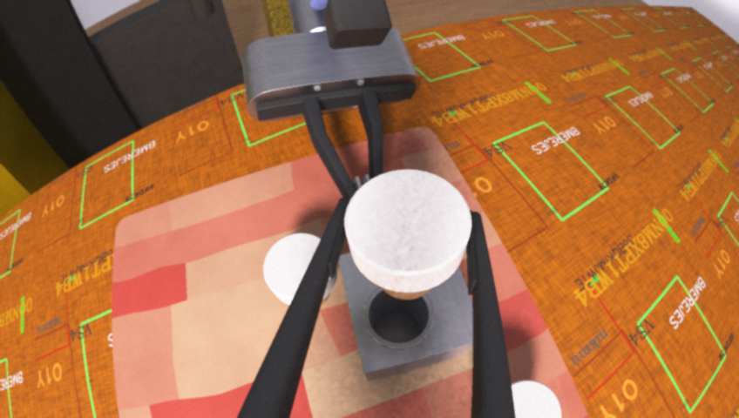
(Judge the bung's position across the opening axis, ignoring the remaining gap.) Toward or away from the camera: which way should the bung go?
Toward the camera

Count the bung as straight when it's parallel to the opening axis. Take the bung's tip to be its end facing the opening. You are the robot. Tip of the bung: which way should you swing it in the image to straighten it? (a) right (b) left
b
